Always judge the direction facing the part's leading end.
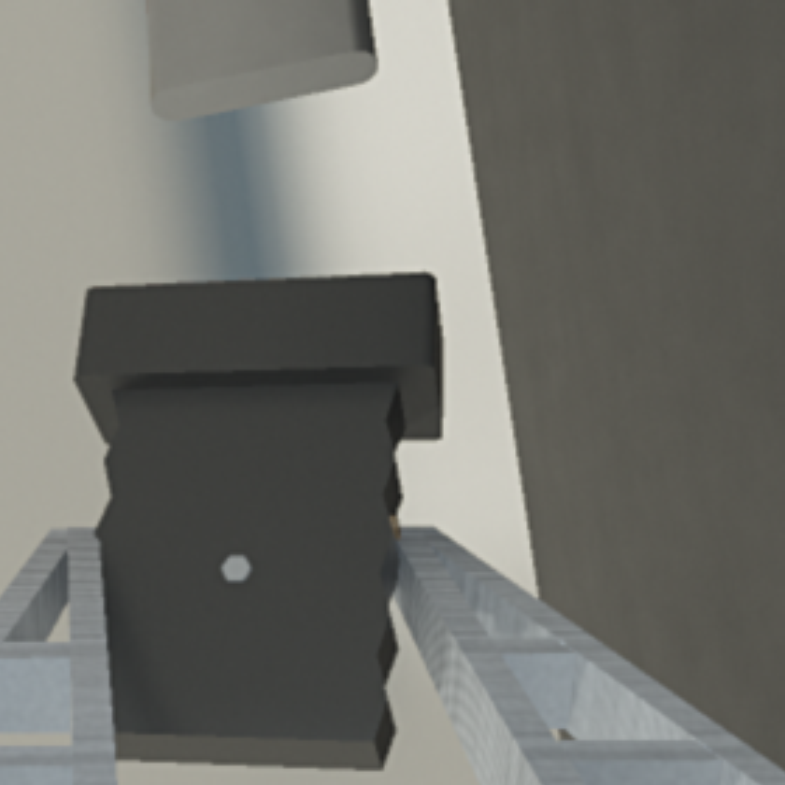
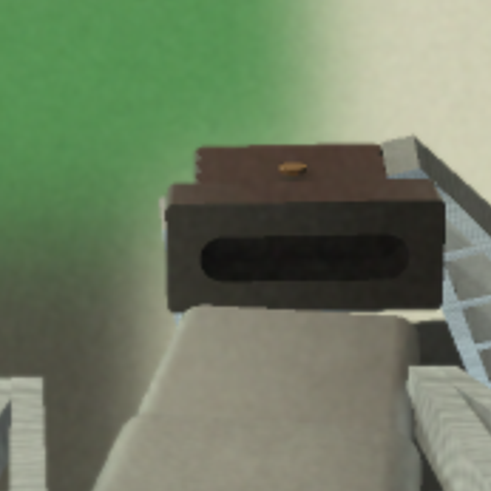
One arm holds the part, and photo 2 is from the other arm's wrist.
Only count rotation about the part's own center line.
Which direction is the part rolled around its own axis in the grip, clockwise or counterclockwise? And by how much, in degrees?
clockwise, 15°
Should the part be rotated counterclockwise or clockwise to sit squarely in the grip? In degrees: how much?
counterclockwise, 15°
